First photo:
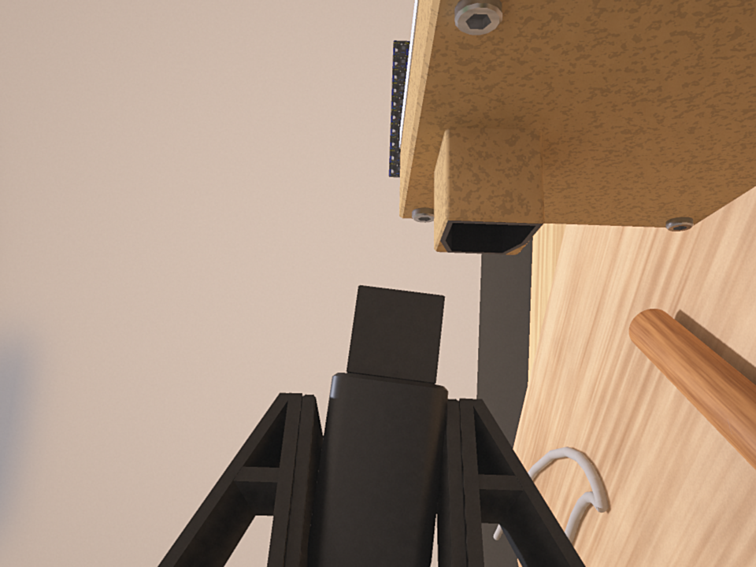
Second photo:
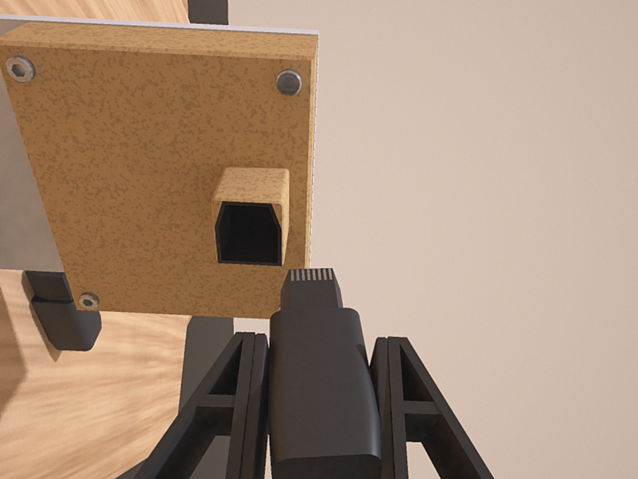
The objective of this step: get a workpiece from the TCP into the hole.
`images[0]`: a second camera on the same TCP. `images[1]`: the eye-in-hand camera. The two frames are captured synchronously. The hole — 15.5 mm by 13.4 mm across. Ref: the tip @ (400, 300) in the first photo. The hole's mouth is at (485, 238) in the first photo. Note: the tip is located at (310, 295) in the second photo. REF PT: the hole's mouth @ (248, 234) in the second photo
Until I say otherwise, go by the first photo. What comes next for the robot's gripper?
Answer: Swing the workpiece's back end 6° right, pivoting on its tip. Move the workpiece 13.9 mm right and 7.8 mm away from the camera. Then slide it straight in.
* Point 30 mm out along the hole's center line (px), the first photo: (487, 416)
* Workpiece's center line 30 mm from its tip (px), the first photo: (375, 499)
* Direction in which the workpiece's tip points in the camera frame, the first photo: [0.13, -0.96, 0.24]
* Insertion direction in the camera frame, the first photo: [0.03, -0.97, 0.24]
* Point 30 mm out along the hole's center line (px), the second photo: (225, 330)
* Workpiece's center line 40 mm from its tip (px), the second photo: (325, 472)
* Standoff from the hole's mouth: 12.7 mm
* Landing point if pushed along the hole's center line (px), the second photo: (312, 258)
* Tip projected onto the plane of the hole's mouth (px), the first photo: (401, 224)
